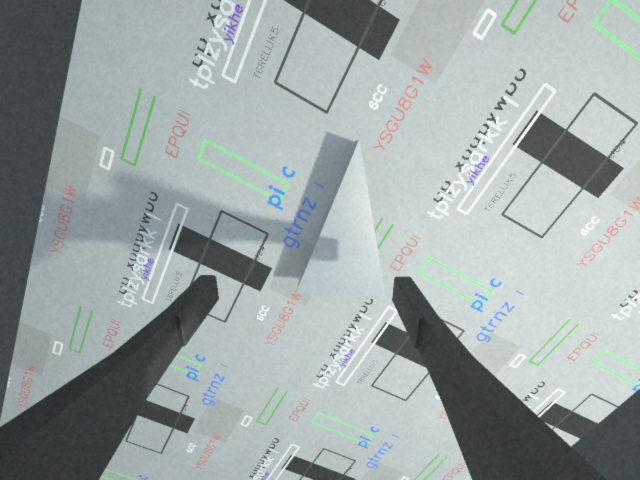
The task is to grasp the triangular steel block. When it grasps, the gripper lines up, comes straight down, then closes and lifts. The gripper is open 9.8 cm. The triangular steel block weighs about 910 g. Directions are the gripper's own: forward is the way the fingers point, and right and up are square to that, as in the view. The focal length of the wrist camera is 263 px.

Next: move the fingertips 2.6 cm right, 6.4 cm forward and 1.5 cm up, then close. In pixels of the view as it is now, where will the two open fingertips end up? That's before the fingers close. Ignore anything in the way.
(281, 230) and (408, 231)

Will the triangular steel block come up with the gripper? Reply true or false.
true

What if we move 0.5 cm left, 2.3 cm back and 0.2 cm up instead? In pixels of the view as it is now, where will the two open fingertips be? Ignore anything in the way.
(188, 307) and (394, 309)

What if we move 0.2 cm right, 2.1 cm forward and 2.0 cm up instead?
(229, 241) and (390, 242)
